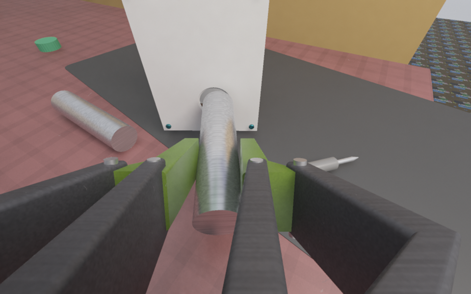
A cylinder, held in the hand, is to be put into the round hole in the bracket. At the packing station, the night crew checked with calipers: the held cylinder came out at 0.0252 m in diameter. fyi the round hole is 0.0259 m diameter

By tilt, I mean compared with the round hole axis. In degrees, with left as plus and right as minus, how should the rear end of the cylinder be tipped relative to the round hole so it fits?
+4°
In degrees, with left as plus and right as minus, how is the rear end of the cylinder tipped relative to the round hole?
-4°
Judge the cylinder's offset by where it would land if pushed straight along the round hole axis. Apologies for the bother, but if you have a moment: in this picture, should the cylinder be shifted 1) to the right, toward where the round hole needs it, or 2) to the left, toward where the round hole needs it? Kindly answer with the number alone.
2
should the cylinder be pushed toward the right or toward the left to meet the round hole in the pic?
toward the left
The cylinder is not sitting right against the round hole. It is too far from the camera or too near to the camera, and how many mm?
Too near to the camera, by 2.1 mm.
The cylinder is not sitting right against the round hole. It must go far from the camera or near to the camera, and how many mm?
Far from the camera, by 2.1 mm.
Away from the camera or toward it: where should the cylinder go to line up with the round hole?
Away from it
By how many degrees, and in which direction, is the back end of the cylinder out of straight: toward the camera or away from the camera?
3°, toward the camera
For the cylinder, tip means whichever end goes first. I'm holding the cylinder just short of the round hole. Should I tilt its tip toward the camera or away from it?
Toward the camera.
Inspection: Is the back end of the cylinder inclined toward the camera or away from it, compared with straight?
The back end is inclined 3° toward the camera.
